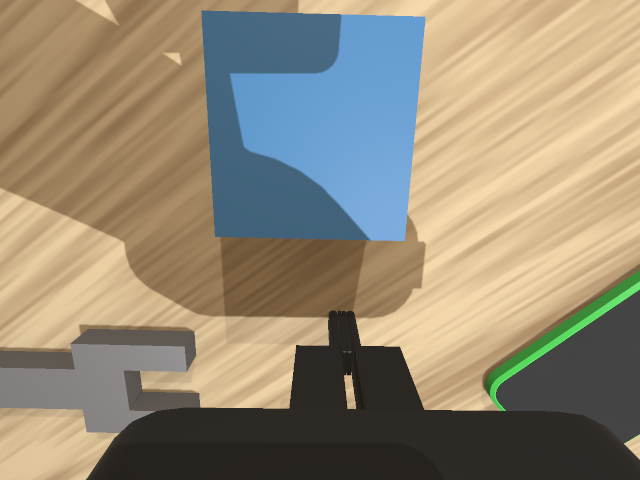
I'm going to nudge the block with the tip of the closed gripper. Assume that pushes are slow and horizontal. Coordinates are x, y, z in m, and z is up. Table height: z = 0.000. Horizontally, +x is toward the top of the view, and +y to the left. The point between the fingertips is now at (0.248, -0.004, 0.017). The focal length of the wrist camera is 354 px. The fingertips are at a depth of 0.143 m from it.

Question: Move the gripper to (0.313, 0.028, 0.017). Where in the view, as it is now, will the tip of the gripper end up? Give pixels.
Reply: (252, 154)

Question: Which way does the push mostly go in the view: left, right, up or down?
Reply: up

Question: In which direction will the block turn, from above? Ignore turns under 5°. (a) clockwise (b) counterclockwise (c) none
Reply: a
